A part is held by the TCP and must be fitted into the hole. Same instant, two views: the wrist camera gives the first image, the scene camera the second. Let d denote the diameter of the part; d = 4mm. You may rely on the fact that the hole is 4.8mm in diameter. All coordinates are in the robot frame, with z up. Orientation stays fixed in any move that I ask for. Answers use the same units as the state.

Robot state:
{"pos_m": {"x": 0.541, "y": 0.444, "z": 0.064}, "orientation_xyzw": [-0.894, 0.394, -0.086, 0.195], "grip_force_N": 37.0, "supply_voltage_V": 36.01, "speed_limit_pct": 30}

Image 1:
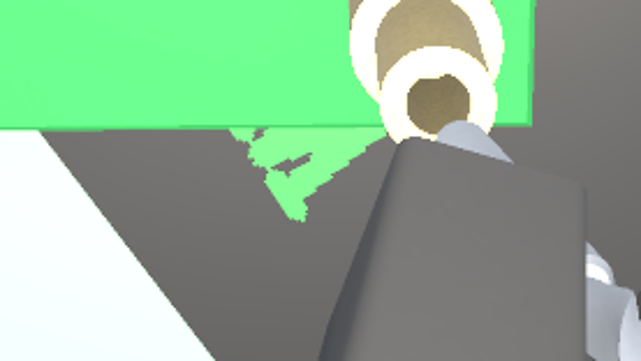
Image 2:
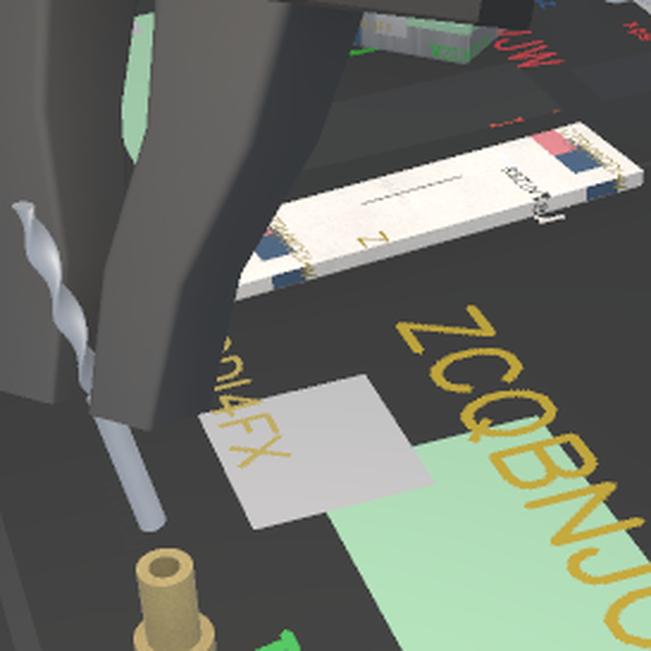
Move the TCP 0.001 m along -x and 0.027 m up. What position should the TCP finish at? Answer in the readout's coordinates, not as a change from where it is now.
{"x": 0.540, "y": 0.444, "z": 0.091}
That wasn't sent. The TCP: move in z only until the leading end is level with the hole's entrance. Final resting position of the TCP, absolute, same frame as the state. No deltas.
{"x": 0.541, "y": 0.444, "z": 0.056}
